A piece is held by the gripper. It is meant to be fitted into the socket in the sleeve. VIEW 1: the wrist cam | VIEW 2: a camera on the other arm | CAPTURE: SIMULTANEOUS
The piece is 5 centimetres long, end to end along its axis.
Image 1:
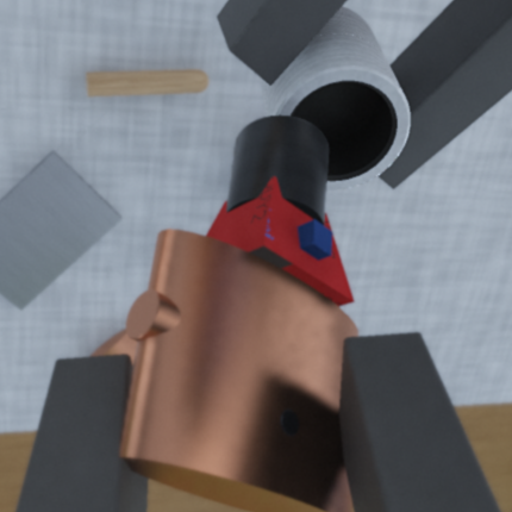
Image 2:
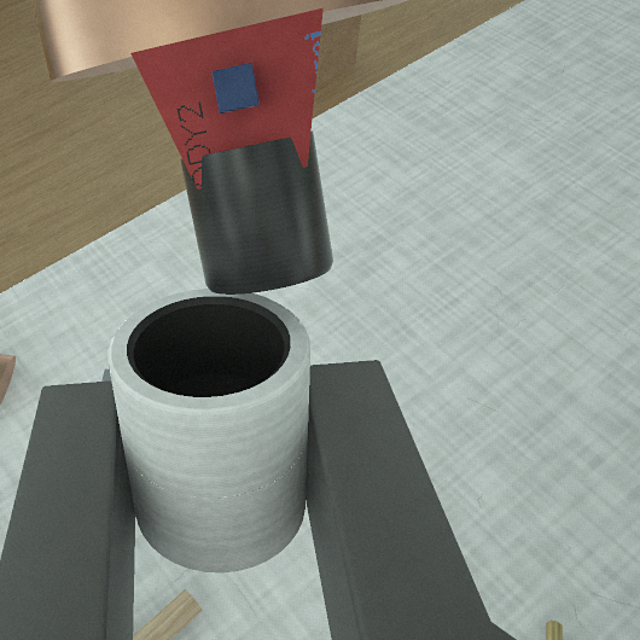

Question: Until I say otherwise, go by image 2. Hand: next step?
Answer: Swing the piece's back end 8° right and 21° toward the camera, pivoting on its tip. Shift the piece 6.6 mm left and 6.2 mm toward the camera. Then guide it straight in.
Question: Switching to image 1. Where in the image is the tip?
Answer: (281, 145)
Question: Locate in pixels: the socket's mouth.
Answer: (340, 133)
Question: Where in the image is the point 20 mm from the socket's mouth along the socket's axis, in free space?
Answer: (366, 212)
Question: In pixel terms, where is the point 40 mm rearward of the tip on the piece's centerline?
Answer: (255, 413)
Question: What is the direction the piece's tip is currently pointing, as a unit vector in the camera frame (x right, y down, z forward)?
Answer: [0.13, -0.89, 0.44]
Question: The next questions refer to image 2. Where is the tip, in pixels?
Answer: (269, 277)
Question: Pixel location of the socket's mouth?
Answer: (207, 342)
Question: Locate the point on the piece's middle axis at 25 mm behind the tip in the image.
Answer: (224, 25)
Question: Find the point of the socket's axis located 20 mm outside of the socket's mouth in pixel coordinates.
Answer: (194, 155)
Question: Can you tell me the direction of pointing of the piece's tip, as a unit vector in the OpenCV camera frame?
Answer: [0.20, 0.95, 0.24]
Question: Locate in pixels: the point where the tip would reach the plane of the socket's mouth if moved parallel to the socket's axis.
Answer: (269, 304)
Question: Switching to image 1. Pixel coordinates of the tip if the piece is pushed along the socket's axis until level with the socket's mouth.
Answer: (279, 133)
